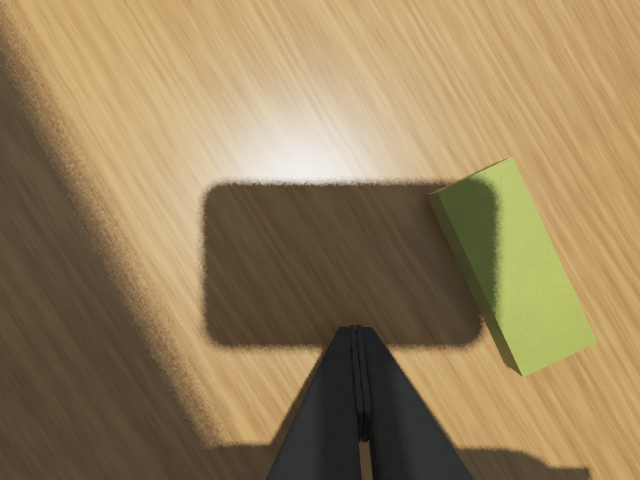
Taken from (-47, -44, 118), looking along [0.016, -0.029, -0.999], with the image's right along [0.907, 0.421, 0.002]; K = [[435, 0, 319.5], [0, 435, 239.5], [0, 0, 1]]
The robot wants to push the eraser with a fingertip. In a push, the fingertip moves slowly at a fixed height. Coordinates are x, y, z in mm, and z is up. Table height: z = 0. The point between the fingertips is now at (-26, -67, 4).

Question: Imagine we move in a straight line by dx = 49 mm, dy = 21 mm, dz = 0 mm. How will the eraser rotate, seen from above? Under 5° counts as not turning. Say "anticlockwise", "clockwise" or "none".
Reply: anticlockwise

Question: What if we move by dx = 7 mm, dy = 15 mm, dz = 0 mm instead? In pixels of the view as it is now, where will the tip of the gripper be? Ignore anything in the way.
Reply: (402, 297)

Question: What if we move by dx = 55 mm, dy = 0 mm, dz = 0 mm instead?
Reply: (540, 424)

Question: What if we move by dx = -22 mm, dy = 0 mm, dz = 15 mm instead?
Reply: (271, 315)

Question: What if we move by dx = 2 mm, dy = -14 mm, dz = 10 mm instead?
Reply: (340, 402)
